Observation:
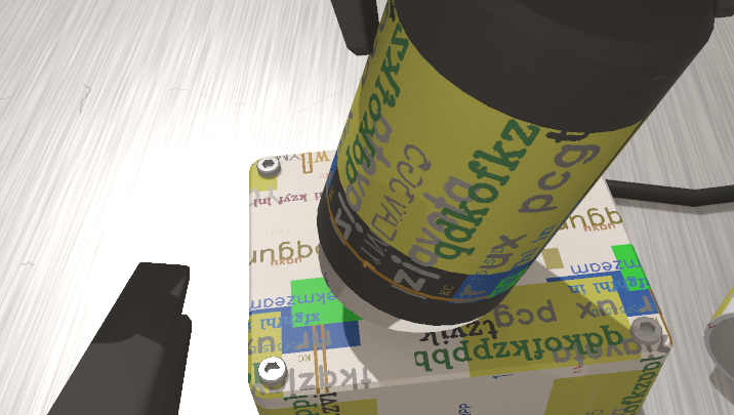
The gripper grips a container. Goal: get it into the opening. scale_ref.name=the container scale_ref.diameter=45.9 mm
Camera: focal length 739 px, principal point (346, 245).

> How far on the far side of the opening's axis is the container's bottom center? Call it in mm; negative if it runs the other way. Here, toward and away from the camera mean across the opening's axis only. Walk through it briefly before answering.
Bottom at (416, 238), opening at (419, 246)
Gap along the axis ≈ 10.1 mm
Pushed straight in, it lands at (416, 266)
Its miss has a component of 20.0 px nearer to the camera
Scale that way ≈ 3.35 px/mm
Offset = 20.0 / 3.35 = 6.0 mm
=> -6.0

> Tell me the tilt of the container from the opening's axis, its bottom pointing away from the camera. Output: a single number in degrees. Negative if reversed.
2

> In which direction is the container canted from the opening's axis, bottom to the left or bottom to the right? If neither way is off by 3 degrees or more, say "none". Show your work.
Bottom at (416, 238)
50 mm back along its center line: (509, 66)
If it were straight, that would be at (416, 49)
The difference has a component of 93.8 px to the right
At about 6.01 px/mm, that's 93.8 / 6.01 = 15.6 mm
Its top leans asin(15.6 / 50) = 18° that way, so its bottom points to the left
=> left

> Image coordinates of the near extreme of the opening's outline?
(419, 332)

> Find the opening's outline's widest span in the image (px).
203 px

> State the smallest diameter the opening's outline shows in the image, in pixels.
158 px

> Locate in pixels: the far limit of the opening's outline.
(419, 174)

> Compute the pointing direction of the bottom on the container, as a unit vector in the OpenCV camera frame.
[-0.24, 0.57, 0.79]

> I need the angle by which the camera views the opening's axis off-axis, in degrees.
39 degrees

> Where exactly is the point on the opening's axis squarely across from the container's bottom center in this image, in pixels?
(419, 218)
